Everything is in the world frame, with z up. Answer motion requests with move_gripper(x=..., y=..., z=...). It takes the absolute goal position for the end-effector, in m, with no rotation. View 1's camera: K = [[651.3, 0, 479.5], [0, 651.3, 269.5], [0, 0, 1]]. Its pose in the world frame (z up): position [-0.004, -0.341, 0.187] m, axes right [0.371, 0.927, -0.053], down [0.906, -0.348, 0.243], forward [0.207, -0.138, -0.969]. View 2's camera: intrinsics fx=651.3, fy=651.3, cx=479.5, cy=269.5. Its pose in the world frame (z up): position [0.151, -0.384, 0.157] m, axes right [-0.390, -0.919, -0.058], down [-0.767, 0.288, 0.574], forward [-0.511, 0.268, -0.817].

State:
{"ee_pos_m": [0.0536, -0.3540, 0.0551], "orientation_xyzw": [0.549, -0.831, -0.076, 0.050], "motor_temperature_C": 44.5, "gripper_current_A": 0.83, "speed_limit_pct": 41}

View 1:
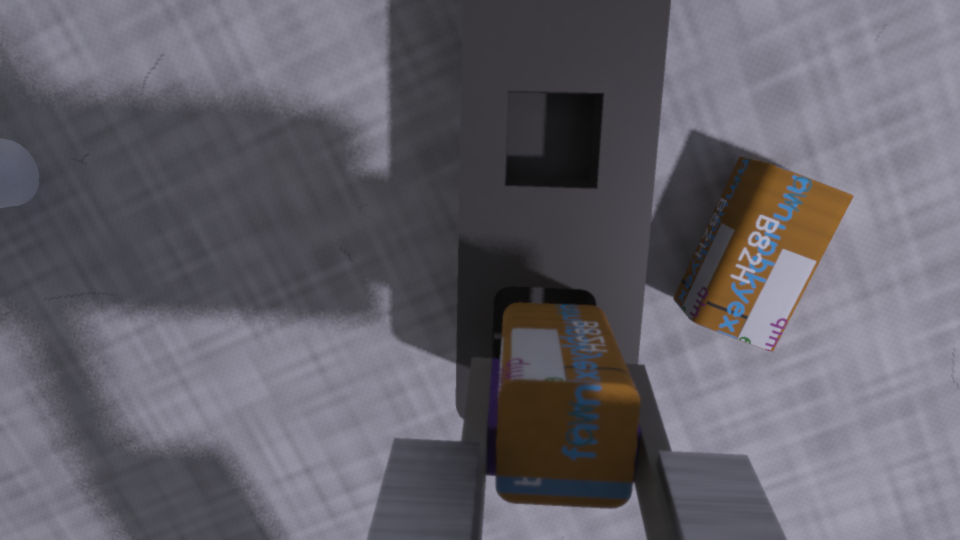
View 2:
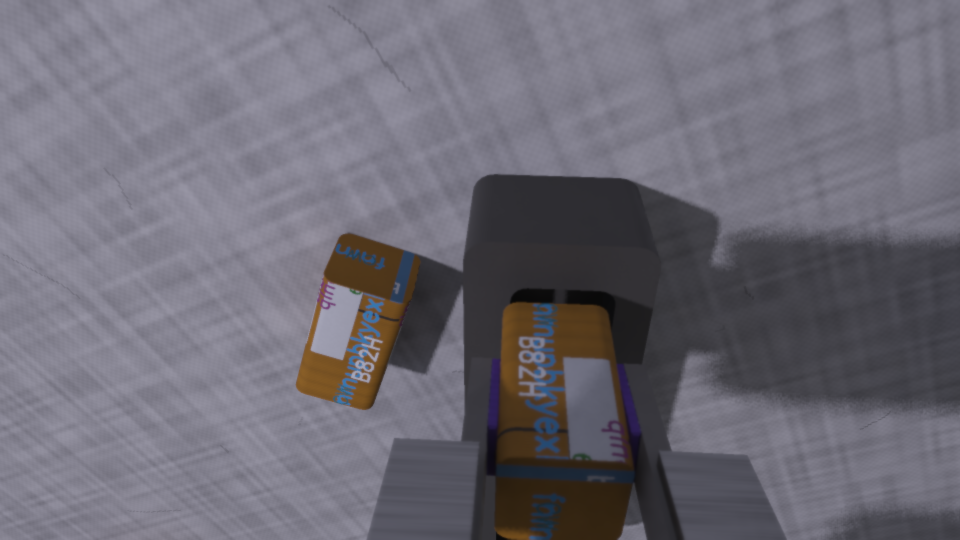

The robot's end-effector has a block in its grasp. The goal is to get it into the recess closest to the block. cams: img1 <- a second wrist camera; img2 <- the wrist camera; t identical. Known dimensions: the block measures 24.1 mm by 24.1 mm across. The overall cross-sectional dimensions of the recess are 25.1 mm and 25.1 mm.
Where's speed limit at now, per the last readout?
41%
